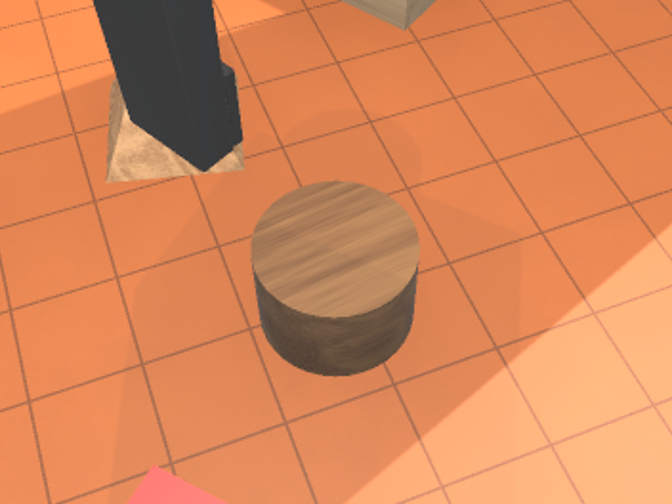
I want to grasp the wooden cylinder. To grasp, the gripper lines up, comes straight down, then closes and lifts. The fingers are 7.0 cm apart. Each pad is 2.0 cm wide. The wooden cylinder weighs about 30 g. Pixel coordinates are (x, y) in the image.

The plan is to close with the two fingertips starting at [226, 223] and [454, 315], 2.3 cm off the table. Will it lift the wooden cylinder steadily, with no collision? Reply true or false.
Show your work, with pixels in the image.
Way in: clear.
The fingers overlap it by 0.8 cm from their tips.
Width at the pads: 4.4 cm
Once gripped, the pads press on it head-on.
Weight: about 30 g
Center of mass: [335, 278], 0.1 cm horizontally from the middle of where it's gripped
The pads can hold that.
Answer: true
